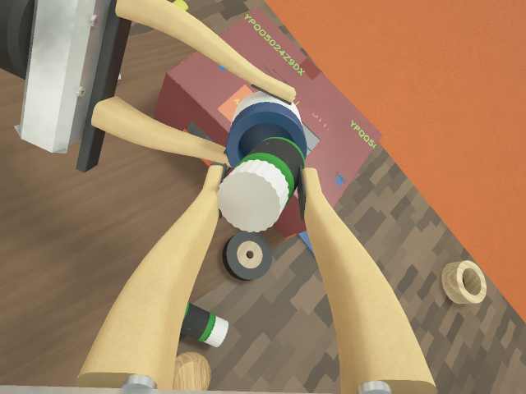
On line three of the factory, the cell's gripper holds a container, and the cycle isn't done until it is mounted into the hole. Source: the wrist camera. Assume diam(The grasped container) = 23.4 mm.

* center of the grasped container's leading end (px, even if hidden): [279, 162]
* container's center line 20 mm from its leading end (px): [266, 179]
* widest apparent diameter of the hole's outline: 57 px
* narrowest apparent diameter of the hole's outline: 53 px
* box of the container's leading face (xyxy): [257, 140, 301, 183]
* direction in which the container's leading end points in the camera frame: [0.29, -0.41, 0.87]
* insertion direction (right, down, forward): [0.01, -0.49, 0.87]
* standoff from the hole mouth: 1.27 cm
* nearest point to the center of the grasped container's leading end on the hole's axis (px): [266, 161]
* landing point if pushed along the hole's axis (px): [278, 151]
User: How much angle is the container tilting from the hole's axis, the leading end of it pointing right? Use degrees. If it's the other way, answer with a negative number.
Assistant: 16
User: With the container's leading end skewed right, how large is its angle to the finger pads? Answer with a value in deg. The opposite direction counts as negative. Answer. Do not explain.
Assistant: 16
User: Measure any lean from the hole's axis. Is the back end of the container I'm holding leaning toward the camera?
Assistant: Yes.
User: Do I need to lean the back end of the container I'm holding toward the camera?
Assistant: No.
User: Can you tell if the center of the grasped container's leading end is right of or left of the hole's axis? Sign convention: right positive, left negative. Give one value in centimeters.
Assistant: 0.55
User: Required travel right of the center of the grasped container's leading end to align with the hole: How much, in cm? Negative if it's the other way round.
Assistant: -0.55
